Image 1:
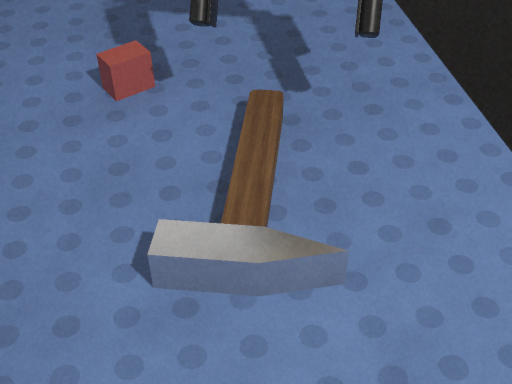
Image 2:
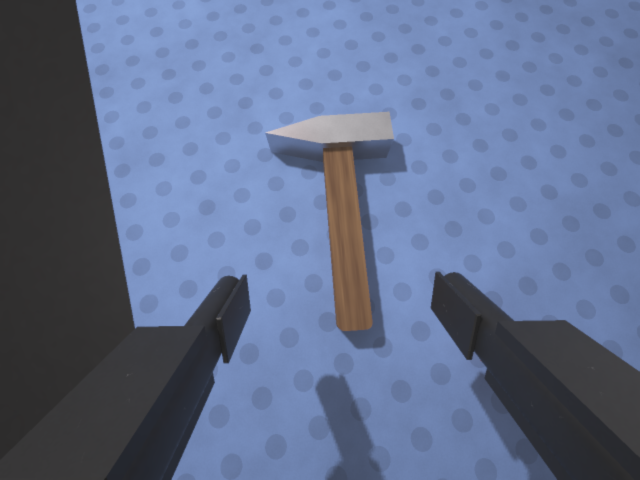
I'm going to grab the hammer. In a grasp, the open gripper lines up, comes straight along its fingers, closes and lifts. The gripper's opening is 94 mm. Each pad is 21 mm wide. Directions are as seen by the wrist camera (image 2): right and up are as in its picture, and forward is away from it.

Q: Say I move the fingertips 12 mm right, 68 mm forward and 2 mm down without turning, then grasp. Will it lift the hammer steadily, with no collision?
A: No

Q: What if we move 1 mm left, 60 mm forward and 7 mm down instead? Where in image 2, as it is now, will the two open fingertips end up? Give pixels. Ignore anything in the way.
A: (269, 285) and (396, 283)

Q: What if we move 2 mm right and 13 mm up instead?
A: (252, 268) and (435, 265)

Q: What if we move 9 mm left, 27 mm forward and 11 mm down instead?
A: (247, 301) and (399, 299)

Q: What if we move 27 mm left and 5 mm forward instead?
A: (201, 291) and (378, 288)
